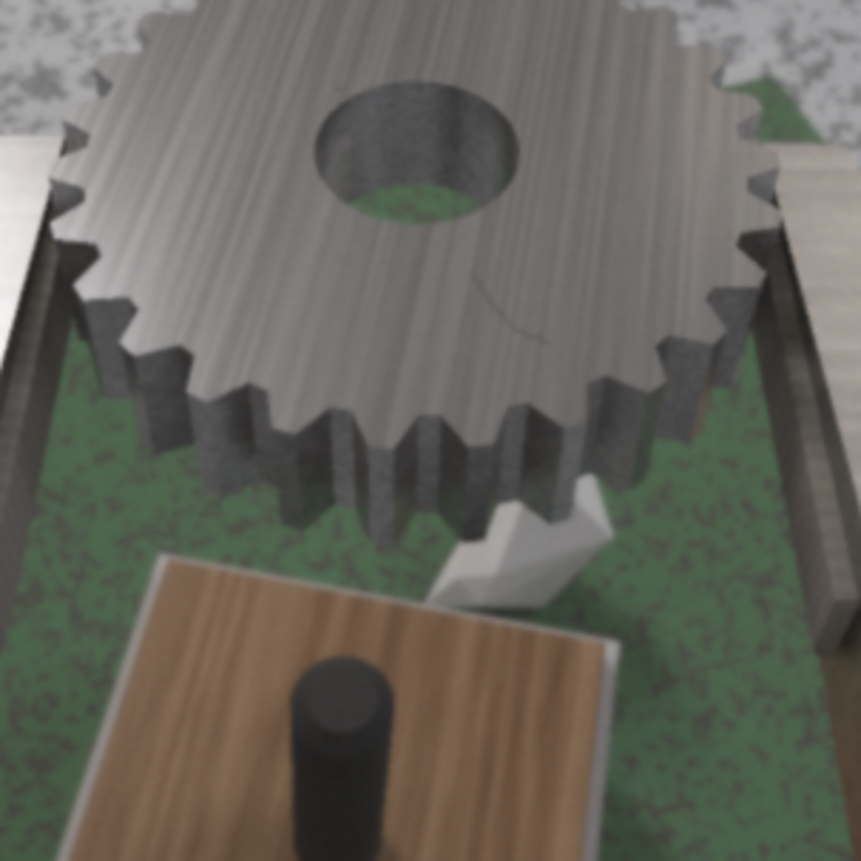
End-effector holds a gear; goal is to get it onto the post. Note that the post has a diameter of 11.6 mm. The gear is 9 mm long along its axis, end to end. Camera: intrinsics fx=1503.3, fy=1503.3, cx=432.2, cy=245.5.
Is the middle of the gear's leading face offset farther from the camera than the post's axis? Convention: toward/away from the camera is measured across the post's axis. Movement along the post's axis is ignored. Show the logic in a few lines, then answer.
Lower end at (415, 252), post at (342, 697)
Gap along the axis ≈ 79.9 mm
Pushed straight on, it lands at (375, 739)
Its miss has a component of 39.7 px closer to the camera
Scale that way ≈ 9.01 px/mm
Offset = 39.7 / 9.01 = 4.4 mm
Answer: No
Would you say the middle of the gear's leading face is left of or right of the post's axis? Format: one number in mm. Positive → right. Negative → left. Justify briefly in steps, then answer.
Lower end at (415, 252), post at (342, 697)
Gap along the axis ≈ 79.9 mm
Pushed straight on, it lands at (375, 739)
Its miss has a component of 35.1 px right
Scale that way ≈ 9.35 px/mm
Offset = 35.1 / 9.35 = 3.8 mm
Answer: 3.8
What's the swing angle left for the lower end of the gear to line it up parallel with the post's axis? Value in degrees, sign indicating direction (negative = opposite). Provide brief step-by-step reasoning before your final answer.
Lower end at (415, 252)
10 mm back along its center line: (417, 141)
If it were straight, that would be at (423, 145)
The difference has a component of 7.1 px left
At about 16.42 px/mm, that's 7.1 / 16.42 = 0.4 mm
Its back end leans asin(0.4 / 10) = 2° that way, so its lower end points right
Answer: 2
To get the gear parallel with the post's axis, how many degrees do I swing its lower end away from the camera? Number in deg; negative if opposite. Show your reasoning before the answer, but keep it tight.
If it were straight, the gear would be seen about 40° from end-on
It's seen about 42° from end-on
Its back end leans 42 - 40 = 2° farther from the camera, so its lower end points closer to the camera
Answer: 2
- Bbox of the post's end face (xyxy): [307, 664, 377, 732]
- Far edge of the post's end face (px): (344, 664)
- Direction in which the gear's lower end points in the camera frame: [-0.02, 0.68, 0.74]
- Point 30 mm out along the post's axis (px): (347, 561)
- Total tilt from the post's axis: 3 deg
